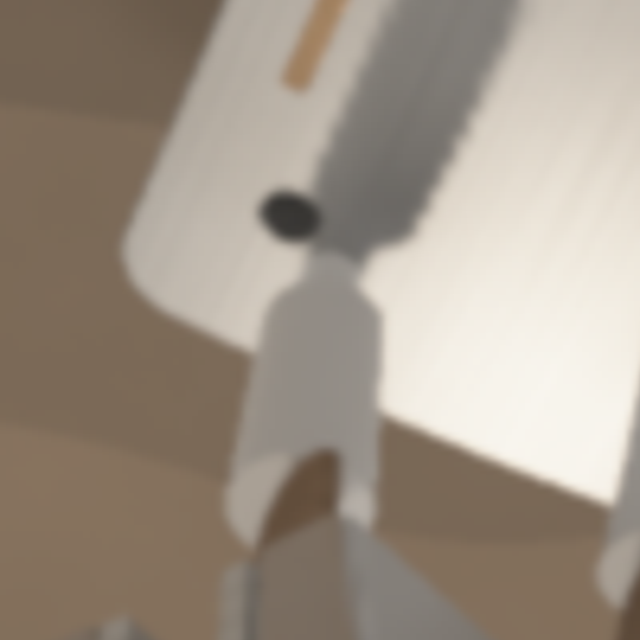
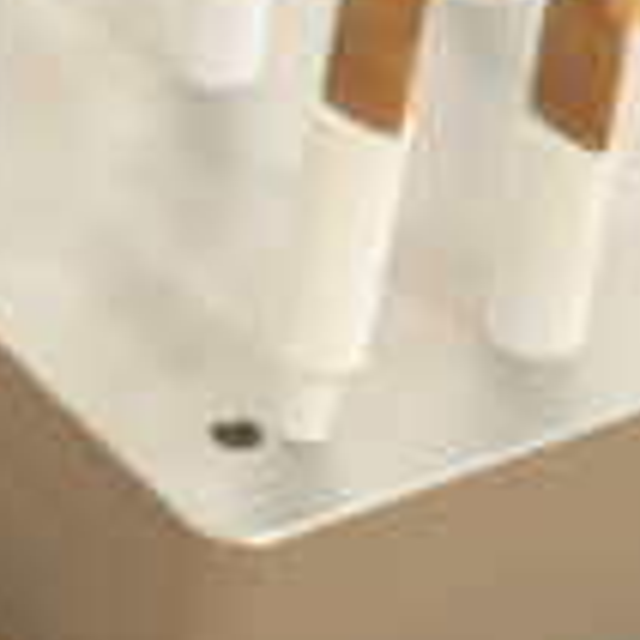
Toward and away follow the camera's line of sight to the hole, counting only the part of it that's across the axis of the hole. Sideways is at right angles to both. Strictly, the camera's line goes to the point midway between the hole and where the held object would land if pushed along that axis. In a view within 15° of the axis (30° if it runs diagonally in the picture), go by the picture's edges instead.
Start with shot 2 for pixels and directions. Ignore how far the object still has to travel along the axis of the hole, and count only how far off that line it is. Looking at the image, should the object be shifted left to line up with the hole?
Yes
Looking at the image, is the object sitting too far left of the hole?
No
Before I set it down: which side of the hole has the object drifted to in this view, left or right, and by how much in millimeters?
Right, 4.8 millimeters
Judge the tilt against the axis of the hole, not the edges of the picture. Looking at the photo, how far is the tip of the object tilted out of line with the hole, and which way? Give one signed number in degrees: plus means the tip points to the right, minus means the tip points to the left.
-3°
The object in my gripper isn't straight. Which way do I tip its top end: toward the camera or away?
Toward the camera.
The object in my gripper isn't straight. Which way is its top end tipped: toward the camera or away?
Away from the camera.
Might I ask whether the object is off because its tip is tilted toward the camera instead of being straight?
Yes
